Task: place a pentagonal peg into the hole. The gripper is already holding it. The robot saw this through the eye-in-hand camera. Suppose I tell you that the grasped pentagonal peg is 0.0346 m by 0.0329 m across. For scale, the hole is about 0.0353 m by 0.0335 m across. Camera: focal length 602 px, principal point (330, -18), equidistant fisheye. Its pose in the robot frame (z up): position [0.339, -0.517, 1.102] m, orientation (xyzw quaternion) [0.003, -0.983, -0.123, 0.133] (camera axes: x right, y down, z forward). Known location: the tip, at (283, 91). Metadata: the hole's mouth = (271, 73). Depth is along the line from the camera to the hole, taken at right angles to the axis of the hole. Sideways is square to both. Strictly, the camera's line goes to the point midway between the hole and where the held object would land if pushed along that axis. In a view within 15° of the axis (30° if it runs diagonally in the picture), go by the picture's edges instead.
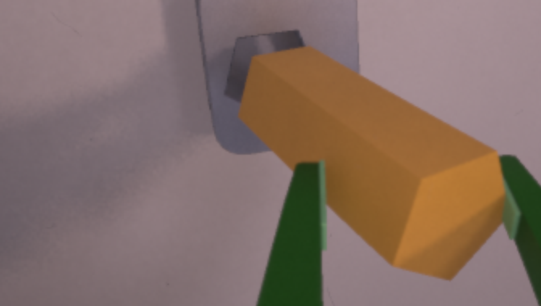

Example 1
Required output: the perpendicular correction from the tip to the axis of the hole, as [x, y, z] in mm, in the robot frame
[1.6, -0.5, 0.0]
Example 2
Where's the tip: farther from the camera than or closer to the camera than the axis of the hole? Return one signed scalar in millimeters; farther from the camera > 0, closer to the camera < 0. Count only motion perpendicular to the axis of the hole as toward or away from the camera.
+1.1
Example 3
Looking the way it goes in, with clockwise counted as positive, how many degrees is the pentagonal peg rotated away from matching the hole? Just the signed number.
+3
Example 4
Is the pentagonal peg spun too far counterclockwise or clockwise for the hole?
Clockwise
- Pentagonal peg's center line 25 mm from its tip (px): (317, 117)
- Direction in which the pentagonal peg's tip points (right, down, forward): [-0.48, -0.17, 0.86]
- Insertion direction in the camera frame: [-0.26, -0.24, 0.93]
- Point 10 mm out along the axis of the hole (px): (276, 84)
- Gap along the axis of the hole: 15.3 mm
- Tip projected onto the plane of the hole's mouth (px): (275, 74)
